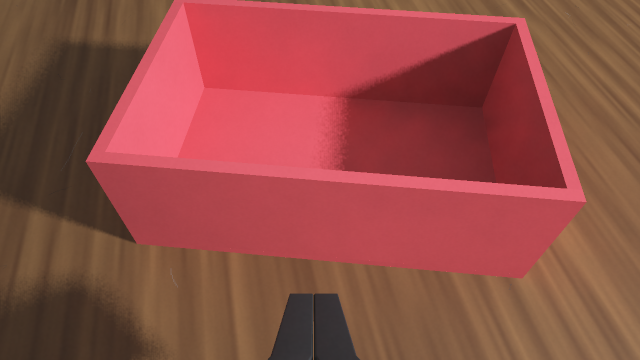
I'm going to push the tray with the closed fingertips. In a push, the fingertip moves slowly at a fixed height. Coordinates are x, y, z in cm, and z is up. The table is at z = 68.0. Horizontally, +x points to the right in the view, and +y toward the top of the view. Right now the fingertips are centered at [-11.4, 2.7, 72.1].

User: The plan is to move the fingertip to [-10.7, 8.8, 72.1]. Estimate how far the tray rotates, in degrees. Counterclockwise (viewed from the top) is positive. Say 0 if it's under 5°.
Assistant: 0

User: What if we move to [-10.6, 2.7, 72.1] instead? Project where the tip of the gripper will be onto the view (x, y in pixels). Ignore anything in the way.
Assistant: [347, 340]
